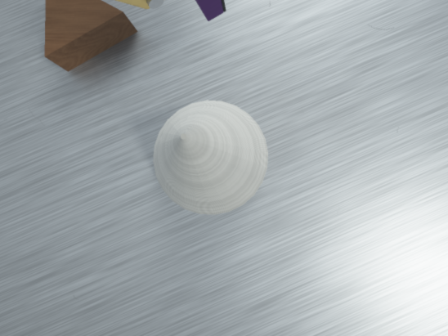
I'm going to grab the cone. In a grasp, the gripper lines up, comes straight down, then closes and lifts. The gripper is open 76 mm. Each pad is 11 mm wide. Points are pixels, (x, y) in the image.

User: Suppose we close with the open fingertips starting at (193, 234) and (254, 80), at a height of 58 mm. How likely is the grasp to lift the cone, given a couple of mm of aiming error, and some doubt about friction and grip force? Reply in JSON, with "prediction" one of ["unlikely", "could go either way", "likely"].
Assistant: {"prediction": "unlikely"}
